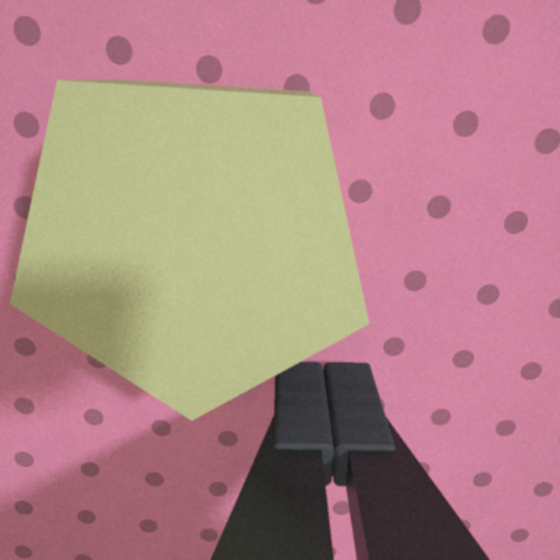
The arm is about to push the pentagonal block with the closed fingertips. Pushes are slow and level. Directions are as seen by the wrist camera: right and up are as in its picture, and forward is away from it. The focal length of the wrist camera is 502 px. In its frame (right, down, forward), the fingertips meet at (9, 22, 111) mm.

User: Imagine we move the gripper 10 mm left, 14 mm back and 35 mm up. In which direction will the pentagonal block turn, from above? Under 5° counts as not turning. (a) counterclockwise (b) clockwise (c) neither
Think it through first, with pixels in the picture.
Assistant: The push goes from (322, 378) to (277, 212).
In the picture, it goes mostly up.
The center of mass is at (203, 232). Projected to the push's height, it's at (210, 220).
The push's line passes right of the center of mass.
Pushing up, right of the center of mass, turns it counterclockwise.
Answer: a
